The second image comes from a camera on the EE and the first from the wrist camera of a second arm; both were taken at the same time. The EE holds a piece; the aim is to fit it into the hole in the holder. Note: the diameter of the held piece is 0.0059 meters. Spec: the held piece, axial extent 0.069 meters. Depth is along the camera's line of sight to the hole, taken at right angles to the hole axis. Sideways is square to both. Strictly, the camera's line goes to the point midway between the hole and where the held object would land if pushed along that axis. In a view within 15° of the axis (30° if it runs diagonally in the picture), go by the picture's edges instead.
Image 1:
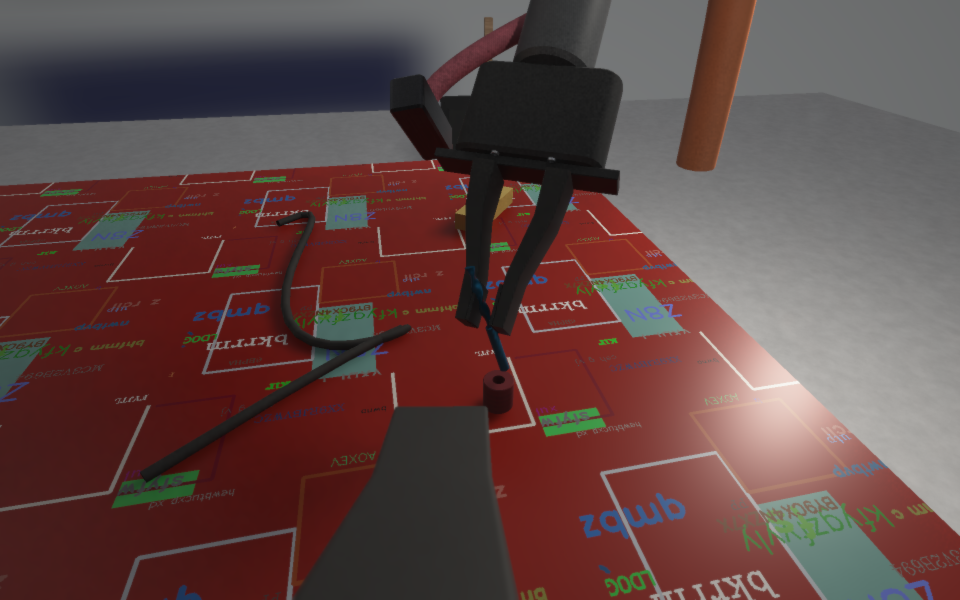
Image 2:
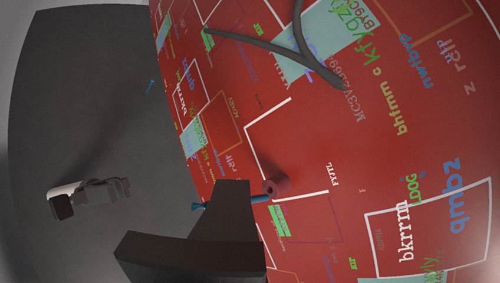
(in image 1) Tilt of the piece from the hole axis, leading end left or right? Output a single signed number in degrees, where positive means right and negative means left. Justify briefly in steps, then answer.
Leading end at [505, 369]
50 mm back along its center line: [479, 297]
If it were straight, that would be at [507, 298]
The difference has a component of 28.0 px left
At about 1.83 px/mm, that's 28.0 / 1.83 = 15.3 mm
Its rear end leans asin(15.3 / 50) = 18° that way, so its leading end points right
So: 18

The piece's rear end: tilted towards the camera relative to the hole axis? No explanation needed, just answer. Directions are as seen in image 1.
No

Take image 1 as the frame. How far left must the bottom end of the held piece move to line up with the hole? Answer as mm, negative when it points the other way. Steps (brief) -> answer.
Leading end at [505, 369], hole at [498, 379]
Gap along the axis ≈ 6.7 mm
Pushed straight in, it lands at [504, 377]
Its miss has a component of 5.9 px right
Scale that way ≈ 1.67 px/mm
Offset = 5.9 / 1.67 = 3.5 mm
So: 3.5
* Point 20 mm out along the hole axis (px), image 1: [499, 353]
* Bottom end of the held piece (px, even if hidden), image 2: [266, 197]
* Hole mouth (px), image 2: [269, 189]
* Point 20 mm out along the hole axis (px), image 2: [252, 199]
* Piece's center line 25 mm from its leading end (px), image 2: [245, 200]
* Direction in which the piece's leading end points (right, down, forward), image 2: [0.67, 0.12, 0.73]
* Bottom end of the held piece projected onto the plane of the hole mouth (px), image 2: [272, 193]
